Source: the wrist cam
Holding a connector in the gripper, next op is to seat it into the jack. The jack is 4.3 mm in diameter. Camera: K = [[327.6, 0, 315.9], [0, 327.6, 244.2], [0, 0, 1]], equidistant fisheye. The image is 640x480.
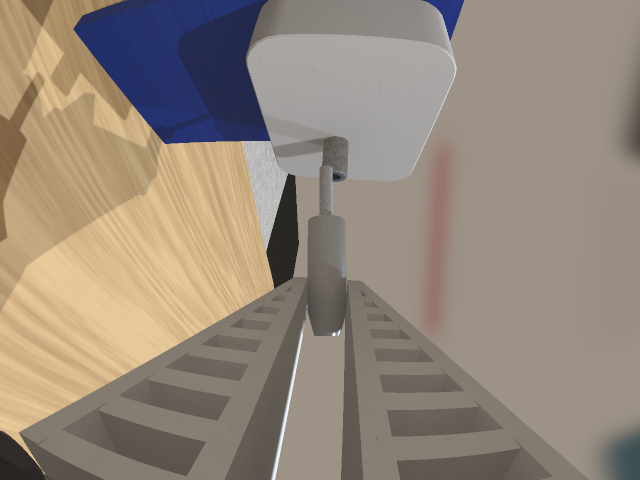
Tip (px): x=325, y=166
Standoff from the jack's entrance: 1.1 mm
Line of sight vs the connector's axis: 61 degrees
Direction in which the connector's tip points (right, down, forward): [0.00, -0.97, 0.26]
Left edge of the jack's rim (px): x=327, y=176

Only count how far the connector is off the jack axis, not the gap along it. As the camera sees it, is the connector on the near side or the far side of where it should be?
the near side

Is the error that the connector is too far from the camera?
No
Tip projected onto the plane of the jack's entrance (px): x=326, y=163

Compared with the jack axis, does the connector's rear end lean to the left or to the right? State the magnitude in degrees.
Right, 4 degrees

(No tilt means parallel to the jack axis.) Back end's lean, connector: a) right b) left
a

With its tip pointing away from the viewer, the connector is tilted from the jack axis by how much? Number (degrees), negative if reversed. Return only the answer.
1
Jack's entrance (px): x=334, y=176
